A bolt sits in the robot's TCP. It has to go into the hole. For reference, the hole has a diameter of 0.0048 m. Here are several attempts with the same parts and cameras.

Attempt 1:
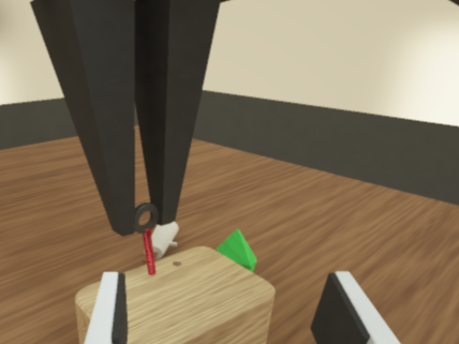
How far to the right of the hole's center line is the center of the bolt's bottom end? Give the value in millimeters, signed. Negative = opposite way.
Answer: -12.1
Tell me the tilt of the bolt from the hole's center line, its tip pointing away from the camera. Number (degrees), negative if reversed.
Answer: 8
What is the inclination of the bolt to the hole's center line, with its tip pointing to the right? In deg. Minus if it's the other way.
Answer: 6
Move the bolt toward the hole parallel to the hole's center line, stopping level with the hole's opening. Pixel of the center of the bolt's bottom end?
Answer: (152, 279)
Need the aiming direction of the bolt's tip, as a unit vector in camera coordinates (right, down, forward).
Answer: [0.09, 0.81, 0.58]
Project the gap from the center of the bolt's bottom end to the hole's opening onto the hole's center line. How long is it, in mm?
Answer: 3.3 mm

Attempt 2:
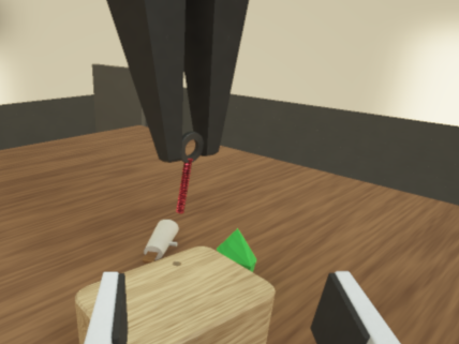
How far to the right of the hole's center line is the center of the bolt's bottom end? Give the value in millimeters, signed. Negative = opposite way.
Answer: 0.6
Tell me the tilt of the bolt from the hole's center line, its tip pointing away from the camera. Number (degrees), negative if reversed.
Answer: -1
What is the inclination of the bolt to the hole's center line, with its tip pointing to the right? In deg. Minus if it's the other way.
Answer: -6
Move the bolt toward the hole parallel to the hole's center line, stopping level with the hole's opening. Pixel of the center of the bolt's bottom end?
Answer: (177, 264)
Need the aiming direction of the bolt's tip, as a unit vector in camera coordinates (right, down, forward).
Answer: [-0.12, 0.88, 0.46]
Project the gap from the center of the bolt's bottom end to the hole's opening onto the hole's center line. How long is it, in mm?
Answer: 29.2 mm

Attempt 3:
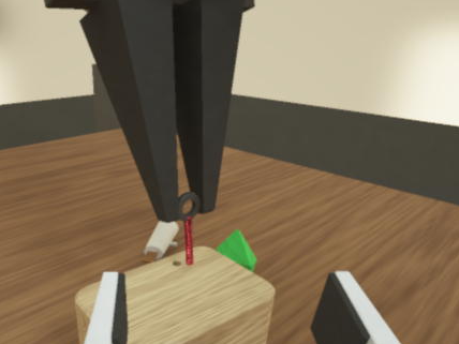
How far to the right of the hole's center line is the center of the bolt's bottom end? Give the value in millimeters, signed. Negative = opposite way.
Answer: 6.5
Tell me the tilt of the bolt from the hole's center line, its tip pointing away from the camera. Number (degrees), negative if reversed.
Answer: 3
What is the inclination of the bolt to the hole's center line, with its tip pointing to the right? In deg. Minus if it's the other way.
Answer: 5
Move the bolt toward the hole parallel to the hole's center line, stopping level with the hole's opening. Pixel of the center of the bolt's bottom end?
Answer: (189, 268)
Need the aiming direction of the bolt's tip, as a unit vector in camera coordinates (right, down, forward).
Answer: [0.07, 0.86, 0.50]
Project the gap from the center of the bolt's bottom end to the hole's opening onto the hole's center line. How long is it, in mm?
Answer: 3.1 mm

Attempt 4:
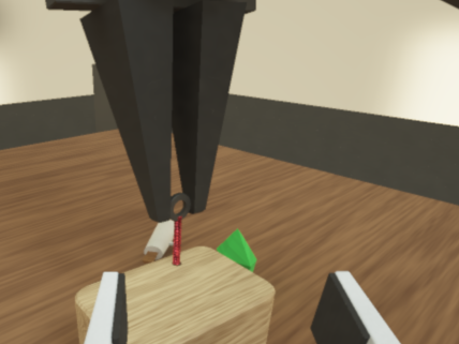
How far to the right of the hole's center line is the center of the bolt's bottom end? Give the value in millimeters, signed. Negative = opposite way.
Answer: -0.3
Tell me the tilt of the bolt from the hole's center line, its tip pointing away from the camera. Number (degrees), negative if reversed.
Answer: 0
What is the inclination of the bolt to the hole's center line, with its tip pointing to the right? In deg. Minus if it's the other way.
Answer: 0
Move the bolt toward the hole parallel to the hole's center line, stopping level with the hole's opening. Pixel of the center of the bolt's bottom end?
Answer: (176, 263)
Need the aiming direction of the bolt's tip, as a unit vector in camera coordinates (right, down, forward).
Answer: [-0.01, 0.89, 0.46]
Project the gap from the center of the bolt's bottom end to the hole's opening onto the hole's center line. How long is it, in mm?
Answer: 0.2 mm

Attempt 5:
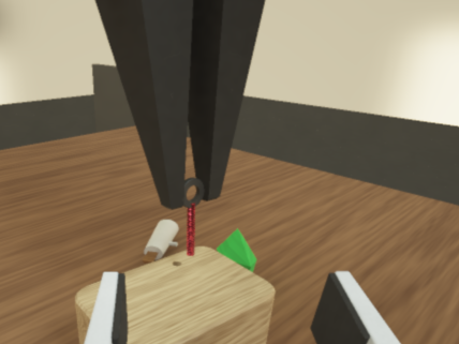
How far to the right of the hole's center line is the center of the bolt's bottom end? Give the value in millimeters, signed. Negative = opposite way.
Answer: 6.6
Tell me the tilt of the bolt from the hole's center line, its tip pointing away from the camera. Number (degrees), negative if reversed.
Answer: -2
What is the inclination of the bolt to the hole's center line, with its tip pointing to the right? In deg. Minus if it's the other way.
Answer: 2
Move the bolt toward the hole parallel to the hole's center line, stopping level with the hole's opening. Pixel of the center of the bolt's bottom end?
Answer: (189, 272)
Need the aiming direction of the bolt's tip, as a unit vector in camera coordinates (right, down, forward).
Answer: [0.02, 0.91, 0.42]
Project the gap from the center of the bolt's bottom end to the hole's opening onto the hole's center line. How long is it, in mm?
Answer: 9.9 mm

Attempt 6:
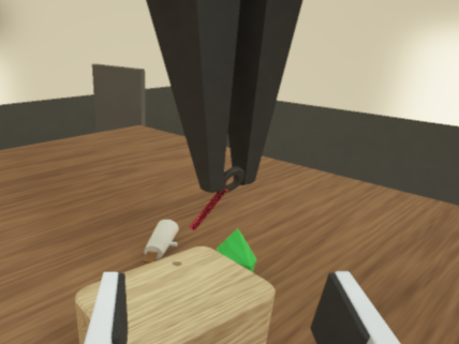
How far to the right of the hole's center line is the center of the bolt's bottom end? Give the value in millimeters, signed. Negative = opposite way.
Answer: 7.0
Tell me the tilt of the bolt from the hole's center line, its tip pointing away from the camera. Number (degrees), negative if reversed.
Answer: 0
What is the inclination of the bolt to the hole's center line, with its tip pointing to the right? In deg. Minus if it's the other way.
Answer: -33
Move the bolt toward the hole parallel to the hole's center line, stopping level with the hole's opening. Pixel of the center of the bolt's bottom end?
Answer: (190, 258)
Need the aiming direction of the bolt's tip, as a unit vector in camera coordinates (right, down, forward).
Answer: [-0.55, 0.72, 0.43]
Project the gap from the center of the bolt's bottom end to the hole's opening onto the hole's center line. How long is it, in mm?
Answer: 17.7 mm

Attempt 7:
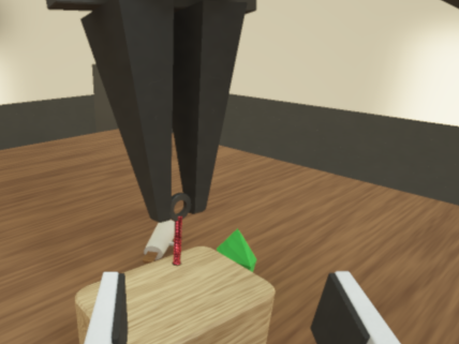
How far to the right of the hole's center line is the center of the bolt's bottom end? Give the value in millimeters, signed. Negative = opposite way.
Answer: 0.0
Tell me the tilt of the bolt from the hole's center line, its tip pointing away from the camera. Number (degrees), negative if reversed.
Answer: 0
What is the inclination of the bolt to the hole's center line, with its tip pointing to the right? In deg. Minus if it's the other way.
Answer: 0
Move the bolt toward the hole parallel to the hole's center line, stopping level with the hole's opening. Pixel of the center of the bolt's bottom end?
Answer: (176, 263)
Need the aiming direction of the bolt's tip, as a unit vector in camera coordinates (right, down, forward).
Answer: [-0.01, 0.89, 0.46]
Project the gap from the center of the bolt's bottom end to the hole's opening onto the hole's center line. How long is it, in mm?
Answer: 0.1 mm
